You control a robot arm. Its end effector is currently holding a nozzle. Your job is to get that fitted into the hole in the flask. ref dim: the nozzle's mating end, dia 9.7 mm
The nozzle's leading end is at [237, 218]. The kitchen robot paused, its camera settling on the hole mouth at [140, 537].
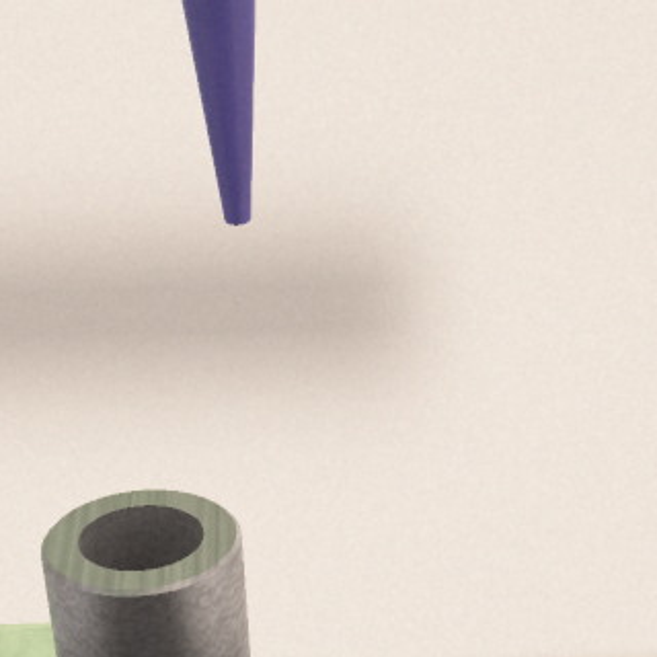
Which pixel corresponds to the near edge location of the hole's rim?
[142, 570]

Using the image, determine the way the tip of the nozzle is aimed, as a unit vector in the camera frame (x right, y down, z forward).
[0.06, 0.75, 0.66]

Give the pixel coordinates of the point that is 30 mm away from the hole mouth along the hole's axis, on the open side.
[102, 192]

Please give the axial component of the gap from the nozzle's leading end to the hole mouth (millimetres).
29

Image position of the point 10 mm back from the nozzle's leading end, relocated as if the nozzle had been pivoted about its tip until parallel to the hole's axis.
[228, 79]

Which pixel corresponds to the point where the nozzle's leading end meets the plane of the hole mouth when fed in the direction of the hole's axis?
[260, 561]

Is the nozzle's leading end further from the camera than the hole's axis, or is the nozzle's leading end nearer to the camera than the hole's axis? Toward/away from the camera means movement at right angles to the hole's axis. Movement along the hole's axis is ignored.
nearer

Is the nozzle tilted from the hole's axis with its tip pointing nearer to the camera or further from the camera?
further

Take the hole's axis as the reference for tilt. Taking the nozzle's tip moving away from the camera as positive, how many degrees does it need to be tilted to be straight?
-8°
